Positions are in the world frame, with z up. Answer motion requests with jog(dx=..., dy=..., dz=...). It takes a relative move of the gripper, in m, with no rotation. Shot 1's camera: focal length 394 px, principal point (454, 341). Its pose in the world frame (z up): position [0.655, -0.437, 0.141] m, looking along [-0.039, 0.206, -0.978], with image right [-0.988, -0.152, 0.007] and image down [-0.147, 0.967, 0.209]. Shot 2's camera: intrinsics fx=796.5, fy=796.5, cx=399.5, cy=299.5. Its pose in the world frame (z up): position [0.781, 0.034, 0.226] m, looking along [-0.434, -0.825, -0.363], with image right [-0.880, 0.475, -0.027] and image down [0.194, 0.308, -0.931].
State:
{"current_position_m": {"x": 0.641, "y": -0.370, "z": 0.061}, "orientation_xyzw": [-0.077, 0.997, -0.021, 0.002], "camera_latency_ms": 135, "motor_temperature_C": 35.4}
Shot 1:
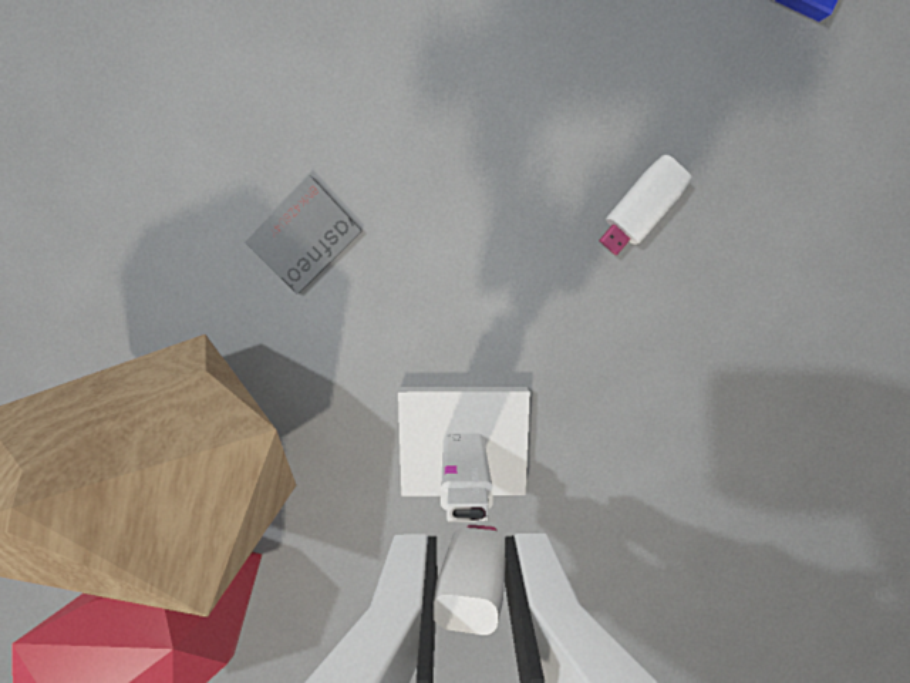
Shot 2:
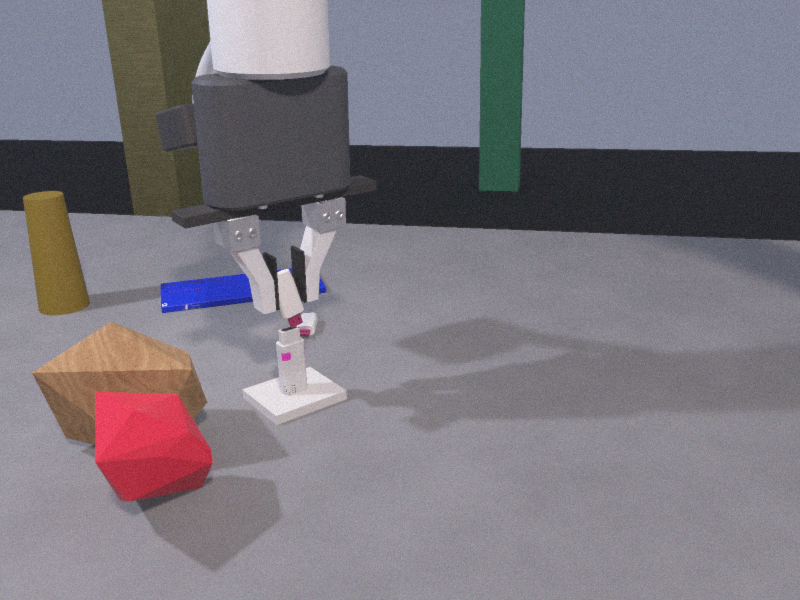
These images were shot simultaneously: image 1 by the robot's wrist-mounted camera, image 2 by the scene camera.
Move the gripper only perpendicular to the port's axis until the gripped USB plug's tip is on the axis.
jog(dx=0.004, dy=-0.003, dz=0.000)
